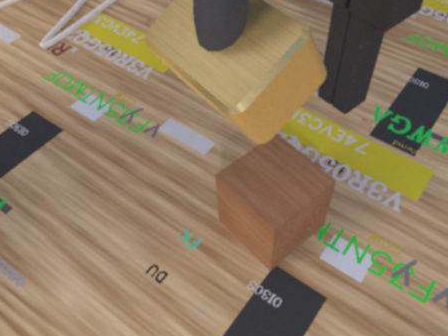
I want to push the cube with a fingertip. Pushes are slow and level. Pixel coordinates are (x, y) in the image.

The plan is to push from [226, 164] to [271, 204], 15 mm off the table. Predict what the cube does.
It slides along with almost no turn.
